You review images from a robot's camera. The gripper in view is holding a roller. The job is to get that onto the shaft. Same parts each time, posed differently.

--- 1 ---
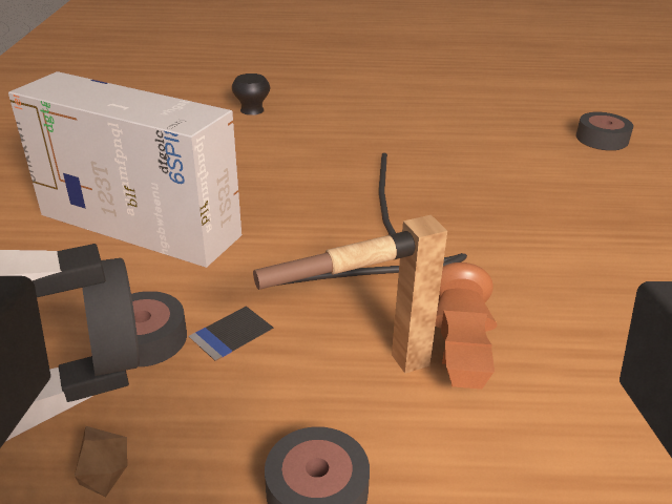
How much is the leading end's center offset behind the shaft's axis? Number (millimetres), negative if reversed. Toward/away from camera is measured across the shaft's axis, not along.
-2
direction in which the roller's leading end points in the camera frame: [0.93, -0.14, 0.35]

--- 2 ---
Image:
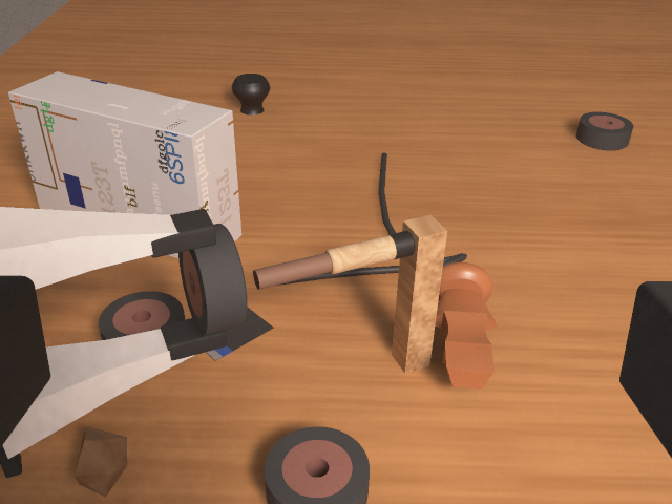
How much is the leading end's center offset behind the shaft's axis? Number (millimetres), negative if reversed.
-1
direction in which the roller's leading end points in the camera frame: [0.90, -0.19, 0.39]

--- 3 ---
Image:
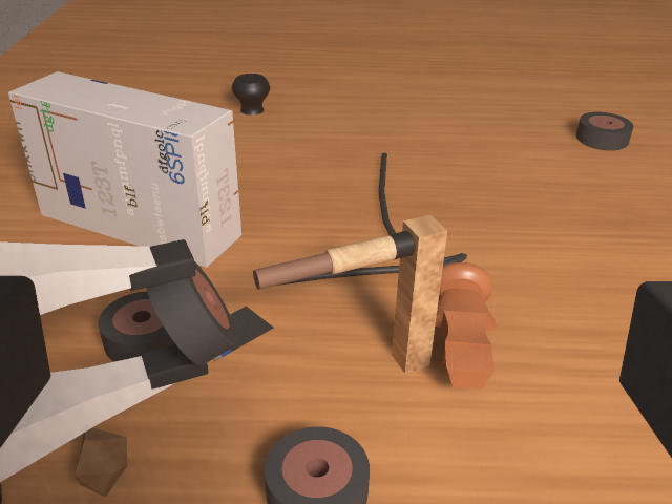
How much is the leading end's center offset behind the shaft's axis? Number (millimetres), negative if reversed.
-2
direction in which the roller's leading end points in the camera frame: [0.86, -0.51, 0.00]

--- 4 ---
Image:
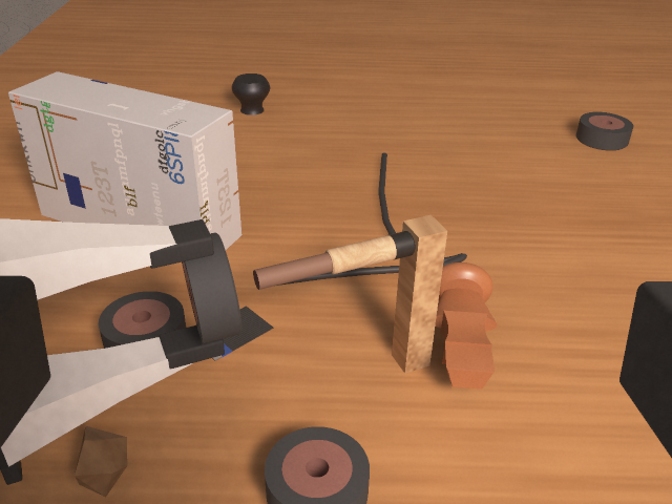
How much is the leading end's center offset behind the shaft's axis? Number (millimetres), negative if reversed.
2
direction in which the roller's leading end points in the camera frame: [0.94, -0.22, 0.26]

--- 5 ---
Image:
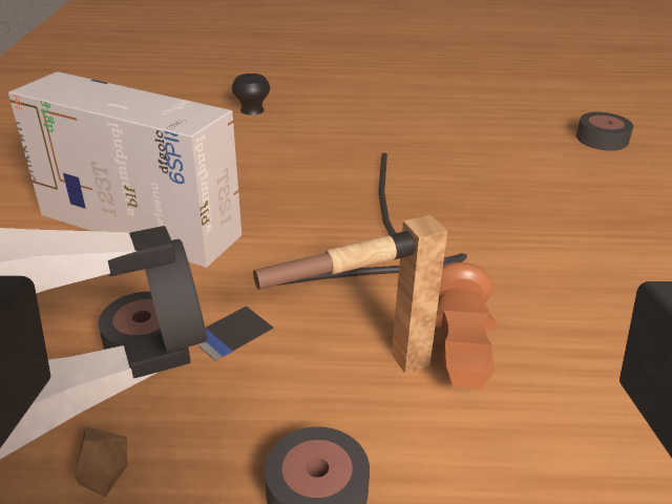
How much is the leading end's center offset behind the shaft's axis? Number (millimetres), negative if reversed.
1
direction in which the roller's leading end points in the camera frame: [0.94, -0.24, 0.25]

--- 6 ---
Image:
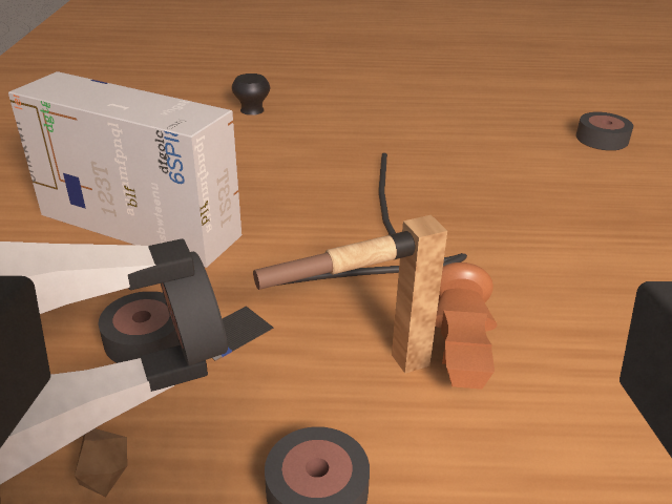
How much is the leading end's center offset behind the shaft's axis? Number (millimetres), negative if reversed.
-2
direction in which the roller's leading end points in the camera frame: [0.91, -0.29, 0.29]

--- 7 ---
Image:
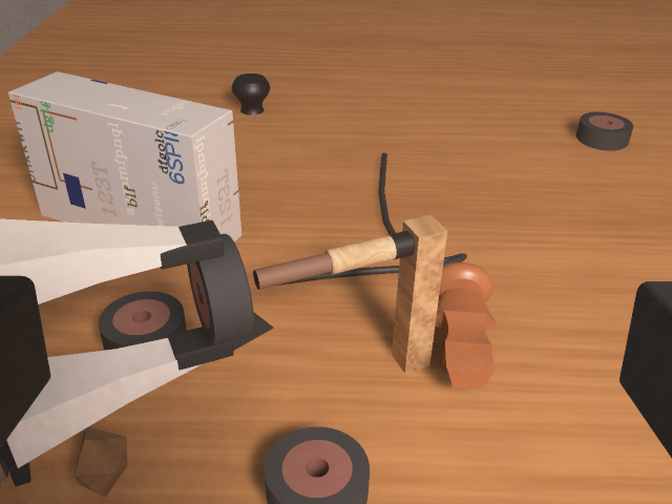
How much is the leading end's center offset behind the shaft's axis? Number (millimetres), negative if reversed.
0
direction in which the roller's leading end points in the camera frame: [0.91, -0.22, 0.34]
